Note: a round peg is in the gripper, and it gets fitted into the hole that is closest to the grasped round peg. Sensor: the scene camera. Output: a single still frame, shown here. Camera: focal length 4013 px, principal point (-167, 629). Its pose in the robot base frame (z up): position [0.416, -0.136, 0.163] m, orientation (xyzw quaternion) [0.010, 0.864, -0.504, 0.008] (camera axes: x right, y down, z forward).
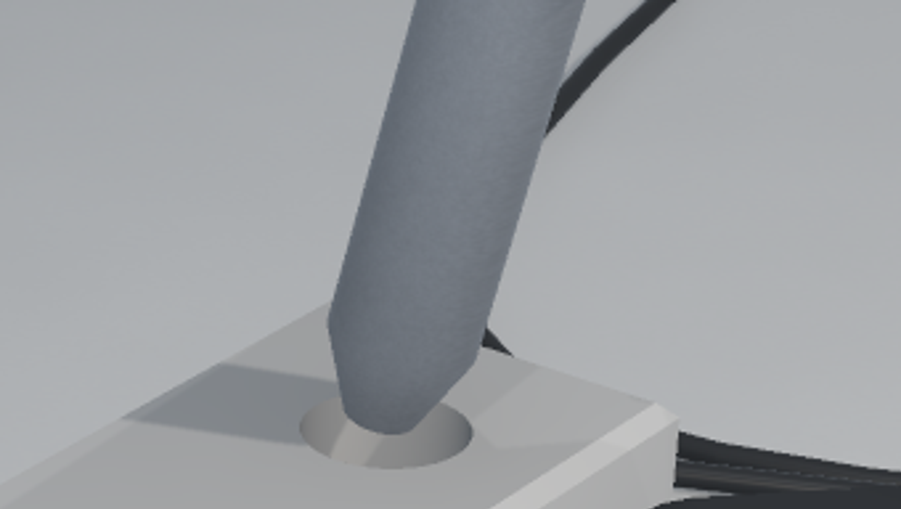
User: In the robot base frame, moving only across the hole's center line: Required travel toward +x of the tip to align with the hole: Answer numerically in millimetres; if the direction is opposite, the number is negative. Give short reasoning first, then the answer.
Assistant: Move to the right ≈ 0.5 mm, along [-0.99, 0.15, 0.00]
Move away from the viewer ≈ -1.0 mm, along [-0.15, -0.99, 0.00]
x: 0.5 × -0.99 + -1.0 × -0.15 = -0.3 mm
Answer: -0.3
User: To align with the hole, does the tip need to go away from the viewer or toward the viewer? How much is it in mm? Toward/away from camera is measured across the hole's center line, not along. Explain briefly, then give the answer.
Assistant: Tip at (380, 413), hole at (385, 429)
Gap along the axis ≈ 0.7 mm
Pushed straight in, it lands at (379, 422)
Its miss has a component of 6.6 px away from the viewer
Scale that way ≈ 6.42 px/mm
Offset = 6.6 / 6.42 = 1.0 mm
Answer: Toward, 1.0 mm
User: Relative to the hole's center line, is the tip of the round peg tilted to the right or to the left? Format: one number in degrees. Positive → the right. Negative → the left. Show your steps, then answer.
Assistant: Tip at (380, 413)
30 mm back along its center line: (490, 33)
If it were straight, that would be at (399, 6)
The difference has a component of 91.8 px to the right
At about 15.36 px/mm, that's 91.8 / 15.36 = 6.0 mm
Its top leans asin(6.0 / 30) = 12° that way, so its tip points to the left
Answer: -12
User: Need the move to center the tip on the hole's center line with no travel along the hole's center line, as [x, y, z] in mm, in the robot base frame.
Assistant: [-0.3, 1.1, 0.0]
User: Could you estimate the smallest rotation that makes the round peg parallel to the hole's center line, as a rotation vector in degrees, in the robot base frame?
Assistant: [7, 11, 0]
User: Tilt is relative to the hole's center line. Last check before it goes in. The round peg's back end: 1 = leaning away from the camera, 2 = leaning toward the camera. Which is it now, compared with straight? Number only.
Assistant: 2
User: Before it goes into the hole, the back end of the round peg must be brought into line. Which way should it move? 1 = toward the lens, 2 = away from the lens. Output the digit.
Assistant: 2
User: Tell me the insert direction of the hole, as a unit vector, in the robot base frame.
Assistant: [0.00, 0.00, -1.00]
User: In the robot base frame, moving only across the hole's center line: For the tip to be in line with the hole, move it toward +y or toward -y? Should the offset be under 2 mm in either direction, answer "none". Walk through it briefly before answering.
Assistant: Move to the right ≈ 0.5 mm, along [-0.99, 0.15, 0.00]
Move away from the viewer ≈ -1.0 mm, along [-0.15, -0.99, 0.00]
y: 0.5 × 0.15 + -1.0 × -0.99 = 1.1 mm
Answer: none
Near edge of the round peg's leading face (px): (378, 433)
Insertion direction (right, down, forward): [0.02, 0.87, 0.49]
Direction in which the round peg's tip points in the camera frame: [-0.16, 0.80, 0.58]
